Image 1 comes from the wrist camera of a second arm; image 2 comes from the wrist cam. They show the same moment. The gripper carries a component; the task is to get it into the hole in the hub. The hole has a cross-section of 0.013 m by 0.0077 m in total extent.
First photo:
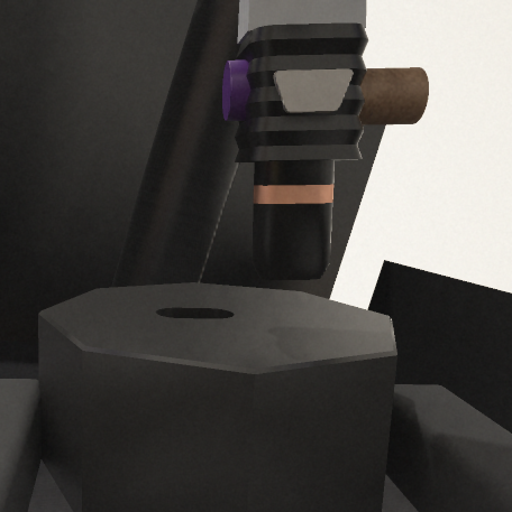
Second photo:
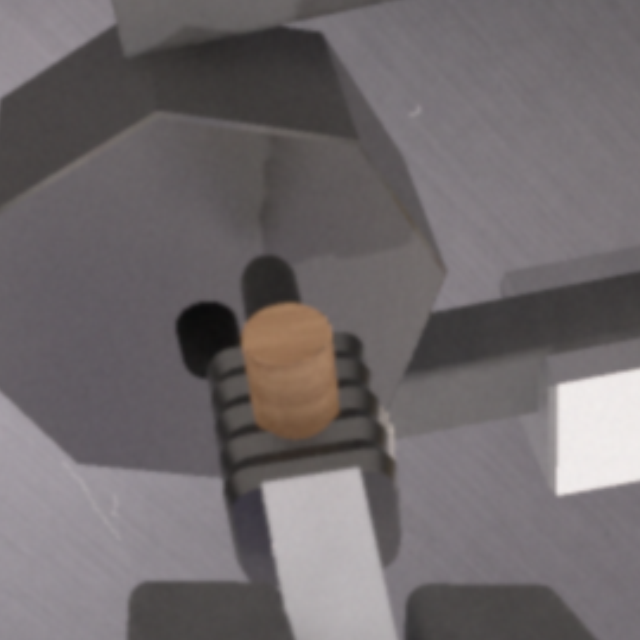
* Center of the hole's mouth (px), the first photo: (194, 313)
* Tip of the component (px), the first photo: (289, 277)
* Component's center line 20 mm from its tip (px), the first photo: (294, 141)
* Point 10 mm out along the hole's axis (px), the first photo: (197, 253)
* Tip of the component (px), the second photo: (268, 286)
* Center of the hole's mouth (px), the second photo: (210, 341)
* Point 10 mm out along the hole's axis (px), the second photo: (217, 397)
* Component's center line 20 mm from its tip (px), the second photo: (294, 416)
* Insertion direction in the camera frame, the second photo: [-0.05, -0.63, 0.77]
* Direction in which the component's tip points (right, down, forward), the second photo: [-0.06, -0.66, 0.75]
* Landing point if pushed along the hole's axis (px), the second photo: (259, 245)
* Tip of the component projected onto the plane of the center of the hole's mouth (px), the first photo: (286, 326)

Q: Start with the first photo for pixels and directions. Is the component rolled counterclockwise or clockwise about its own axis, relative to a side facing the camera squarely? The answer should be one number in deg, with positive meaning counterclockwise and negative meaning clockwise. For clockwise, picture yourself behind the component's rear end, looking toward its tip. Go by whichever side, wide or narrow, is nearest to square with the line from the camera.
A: 15

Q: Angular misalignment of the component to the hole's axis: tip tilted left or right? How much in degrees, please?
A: 2 deg right

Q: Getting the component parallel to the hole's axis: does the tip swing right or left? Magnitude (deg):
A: 2 deg left

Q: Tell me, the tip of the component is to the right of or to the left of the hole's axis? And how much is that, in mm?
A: 14.4 mm right

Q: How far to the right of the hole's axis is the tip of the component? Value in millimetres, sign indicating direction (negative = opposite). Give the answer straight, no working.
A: 14.4

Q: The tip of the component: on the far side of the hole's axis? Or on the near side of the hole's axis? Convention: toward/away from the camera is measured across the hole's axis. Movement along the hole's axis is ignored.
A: Near side

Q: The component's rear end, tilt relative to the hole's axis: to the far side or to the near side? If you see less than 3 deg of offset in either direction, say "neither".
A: neither

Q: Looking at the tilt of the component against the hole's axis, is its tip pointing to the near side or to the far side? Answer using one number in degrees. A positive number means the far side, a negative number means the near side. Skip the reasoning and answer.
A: 0

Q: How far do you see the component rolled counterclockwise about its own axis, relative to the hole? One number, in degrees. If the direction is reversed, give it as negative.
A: -2
